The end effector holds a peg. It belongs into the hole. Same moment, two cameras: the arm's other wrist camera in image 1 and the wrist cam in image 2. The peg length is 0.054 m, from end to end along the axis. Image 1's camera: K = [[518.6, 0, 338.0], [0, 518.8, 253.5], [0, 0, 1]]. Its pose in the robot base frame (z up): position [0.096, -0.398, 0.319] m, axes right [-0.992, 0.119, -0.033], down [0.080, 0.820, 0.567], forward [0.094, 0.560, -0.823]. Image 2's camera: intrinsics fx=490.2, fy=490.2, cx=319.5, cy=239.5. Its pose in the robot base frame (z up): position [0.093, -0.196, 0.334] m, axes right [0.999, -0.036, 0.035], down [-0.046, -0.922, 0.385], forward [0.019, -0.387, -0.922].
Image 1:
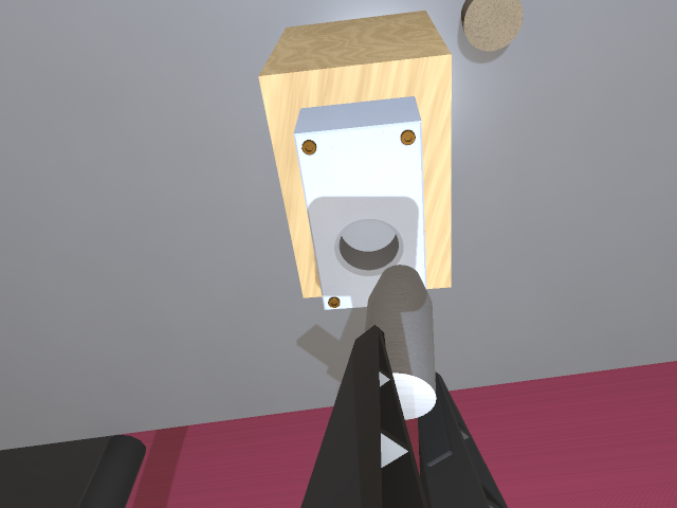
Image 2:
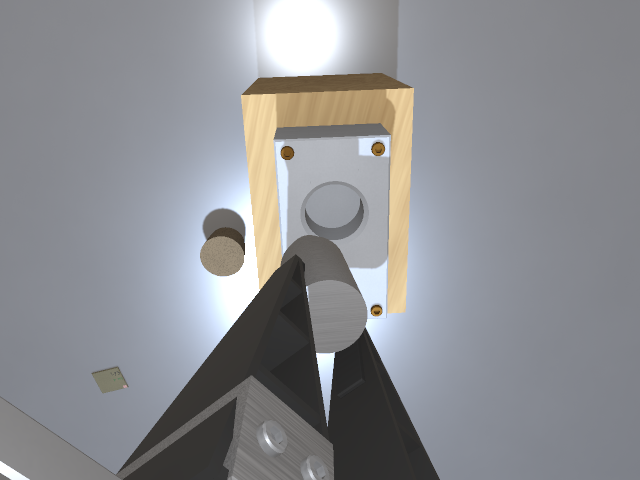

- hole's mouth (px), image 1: (368, 248)
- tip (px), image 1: (400, 279)
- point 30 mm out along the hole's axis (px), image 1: (370, 291)
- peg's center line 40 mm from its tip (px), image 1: (398, 361)
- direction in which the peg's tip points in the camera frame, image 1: [0.11, -0.63, 0.77]
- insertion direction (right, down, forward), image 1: [0.03, -0.57, 0.82]
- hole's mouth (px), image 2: (334, 214)
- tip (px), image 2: (308, 253)
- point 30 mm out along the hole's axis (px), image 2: (339, 240)
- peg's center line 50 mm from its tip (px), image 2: (325, 311)
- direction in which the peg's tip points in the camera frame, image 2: [-0.12, -0.32, 0.94]
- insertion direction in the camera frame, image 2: [-0.04, -0.39, 0.92]
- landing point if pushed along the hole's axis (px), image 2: (307, 225)
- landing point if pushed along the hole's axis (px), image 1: (395, 237)
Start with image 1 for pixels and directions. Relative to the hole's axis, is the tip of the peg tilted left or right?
right
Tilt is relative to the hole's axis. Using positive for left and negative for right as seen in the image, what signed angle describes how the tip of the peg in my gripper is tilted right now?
-4.9°
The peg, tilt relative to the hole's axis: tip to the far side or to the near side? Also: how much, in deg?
near side, 4.1°
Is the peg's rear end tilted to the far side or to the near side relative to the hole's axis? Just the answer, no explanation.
far side
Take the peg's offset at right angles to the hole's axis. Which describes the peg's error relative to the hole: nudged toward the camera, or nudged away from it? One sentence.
It's nudged toward the camera.
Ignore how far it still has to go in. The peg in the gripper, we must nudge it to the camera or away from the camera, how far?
Away from the camera, 5 mm.
